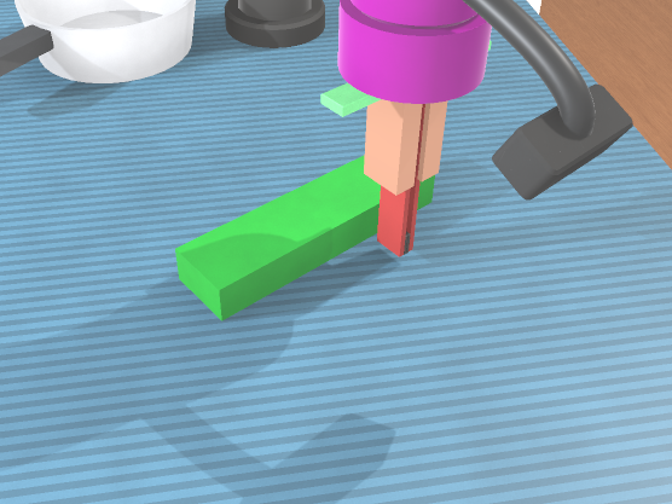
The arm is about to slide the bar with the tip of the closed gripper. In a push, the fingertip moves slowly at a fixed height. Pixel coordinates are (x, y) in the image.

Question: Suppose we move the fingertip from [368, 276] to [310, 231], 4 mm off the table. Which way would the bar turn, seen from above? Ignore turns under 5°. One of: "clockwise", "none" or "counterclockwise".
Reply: none
